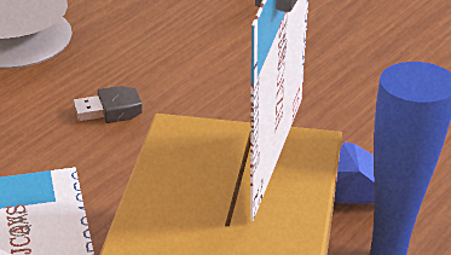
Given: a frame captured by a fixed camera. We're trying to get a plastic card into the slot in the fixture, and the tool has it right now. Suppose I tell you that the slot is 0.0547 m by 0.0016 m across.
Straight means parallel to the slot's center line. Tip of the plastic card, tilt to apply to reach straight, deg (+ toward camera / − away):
16°
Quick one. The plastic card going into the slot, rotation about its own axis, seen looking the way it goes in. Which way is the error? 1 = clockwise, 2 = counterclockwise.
1
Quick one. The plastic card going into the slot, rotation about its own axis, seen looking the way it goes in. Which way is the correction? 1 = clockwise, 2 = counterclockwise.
2
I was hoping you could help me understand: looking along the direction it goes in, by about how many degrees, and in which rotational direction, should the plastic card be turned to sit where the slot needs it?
9° counterclockwise
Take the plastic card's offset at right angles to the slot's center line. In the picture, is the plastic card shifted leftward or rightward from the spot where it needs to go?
It's shifted rightward.
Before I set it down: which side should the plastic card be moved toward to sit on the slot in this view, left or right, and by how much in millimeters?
Left, 12 millimeters
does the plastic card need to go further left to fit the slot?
yes
